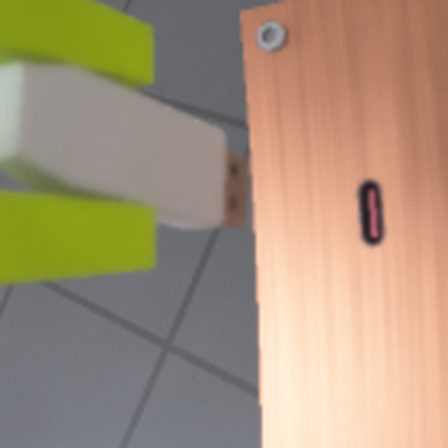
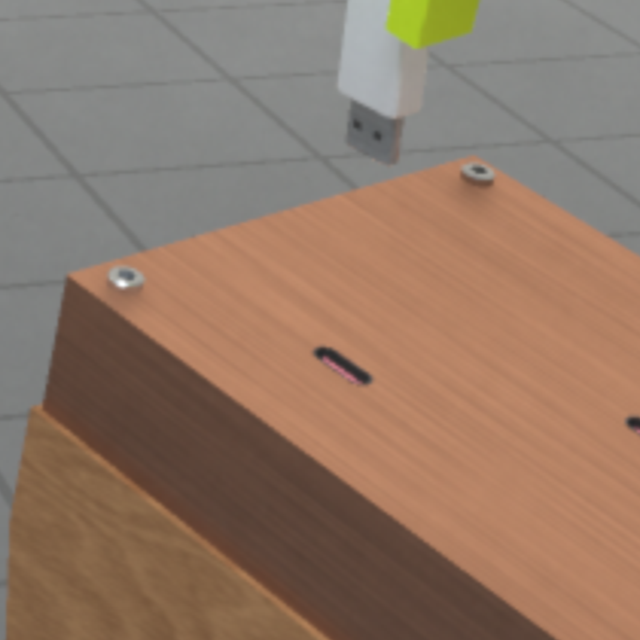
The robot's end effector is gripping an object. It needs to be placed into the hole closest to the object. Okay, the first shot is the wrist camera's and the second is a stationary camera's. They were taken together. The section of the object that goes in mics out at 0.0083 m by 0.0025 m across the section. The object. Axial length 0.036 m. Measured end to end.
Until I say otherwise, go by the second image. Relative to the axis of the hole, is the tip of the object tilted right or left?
right

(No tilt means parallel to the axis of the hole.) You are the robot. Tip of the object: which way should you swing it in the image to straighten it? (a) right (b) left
b

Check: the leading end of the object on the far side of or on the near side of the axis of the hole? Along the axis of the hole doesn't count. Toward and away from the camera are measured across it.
near side

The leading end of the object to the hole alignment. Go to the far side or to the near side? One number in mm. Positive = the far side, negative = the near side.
+3

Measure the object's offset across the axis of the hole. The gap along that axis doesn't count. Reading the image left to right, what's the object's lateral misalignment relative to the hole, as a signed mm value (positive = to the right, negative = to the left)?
-2 mm

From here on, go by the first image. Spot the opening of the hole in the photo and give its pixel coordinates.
(371, 212)

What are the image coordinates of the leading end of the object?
(238, 192)

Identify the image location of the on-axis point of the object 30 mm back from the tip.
(56, 129)

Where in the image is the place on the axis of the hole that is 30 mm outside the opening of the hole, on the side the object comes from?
(278, 191)

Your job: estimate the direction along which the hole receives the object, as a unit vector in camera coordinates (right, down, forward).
[0.64, 0.00, 0.76]

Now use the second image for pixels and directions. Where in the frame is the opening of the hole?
(342, 365)

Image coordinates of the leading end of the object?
(371, 153)

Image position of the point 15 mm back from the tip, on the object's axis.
(386, 40)

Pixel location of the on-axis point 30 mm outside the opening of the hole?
(390, 161)

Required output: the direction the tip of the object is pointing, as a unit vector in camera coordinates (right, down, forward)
[-0.08, 0.93, 0.35]

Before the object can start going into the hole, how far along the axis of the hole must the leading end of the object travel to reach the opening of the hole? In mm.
32 mm

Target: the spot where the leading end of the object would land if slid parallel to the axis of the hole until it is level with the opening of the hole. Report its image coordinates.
(321, 372)

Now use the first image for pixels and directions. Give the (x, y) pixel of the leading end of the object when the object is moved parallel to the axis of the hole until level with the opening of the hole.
(345, 214)
